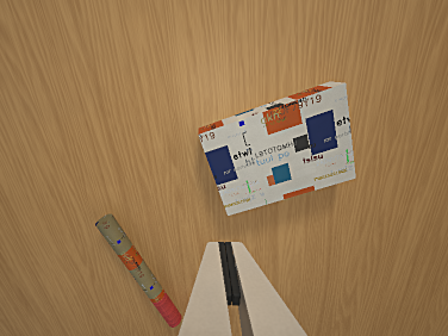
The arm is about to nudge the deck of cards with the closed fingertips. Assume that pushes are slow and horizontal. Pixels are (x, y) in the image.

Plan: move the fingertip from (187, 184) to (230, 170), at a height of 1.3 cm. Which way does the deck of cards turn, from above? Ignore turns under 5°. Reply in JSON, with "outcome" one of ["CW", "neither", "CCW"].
{"outcome": "neither"}
